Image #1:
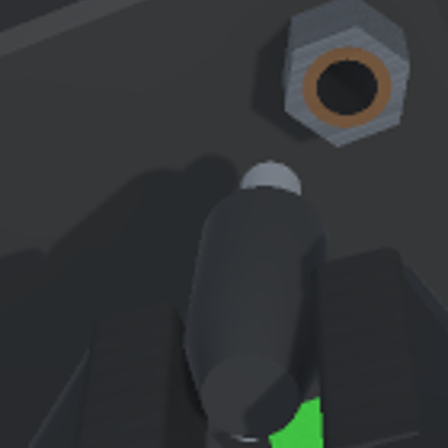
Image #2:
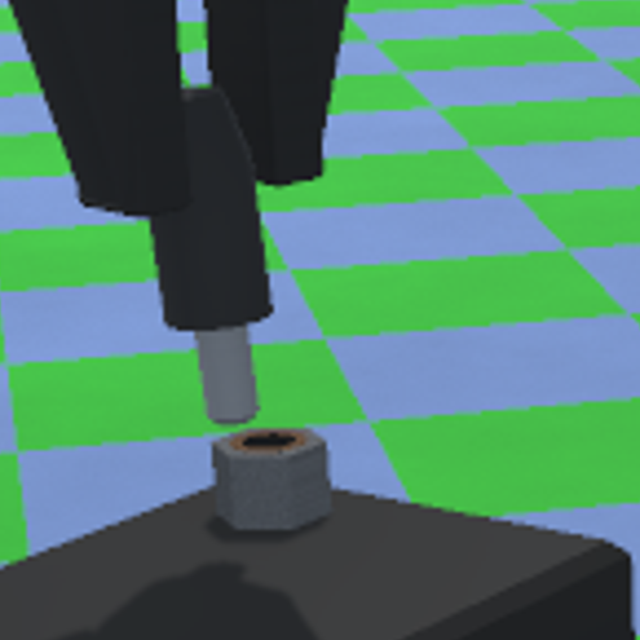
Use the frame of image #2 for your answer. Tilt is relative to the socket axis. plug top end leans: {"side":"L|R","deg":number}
{"side":"L","deg":3}

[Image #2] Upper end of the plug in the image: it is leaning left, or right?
left

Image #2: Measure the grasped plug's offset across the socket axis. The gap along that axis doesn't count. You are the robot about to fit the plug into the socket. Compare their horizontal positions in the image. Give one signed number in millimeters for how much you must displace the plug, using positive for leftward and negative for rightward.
-3.4 mm

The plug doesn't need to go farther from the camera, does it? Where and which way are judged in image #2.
Yes, it does.
